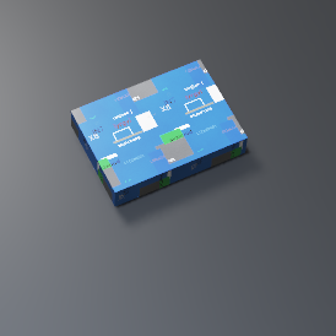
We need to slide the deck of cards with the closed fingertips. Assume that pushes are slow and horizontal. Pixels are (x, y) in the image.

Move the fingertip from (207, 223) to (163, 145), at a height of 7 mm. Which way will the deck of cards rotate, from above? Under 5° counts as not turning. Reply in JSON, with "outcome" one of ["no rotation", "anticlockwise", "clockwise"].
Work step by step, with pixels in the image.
In the image, it goes mostly up.
The center of mass is at (158, 131).
The push's line passes through the center of mass.
Pushing up, through the center of mass, slides it with almost no turn.
Answer: {"outcome": "no rotation"}
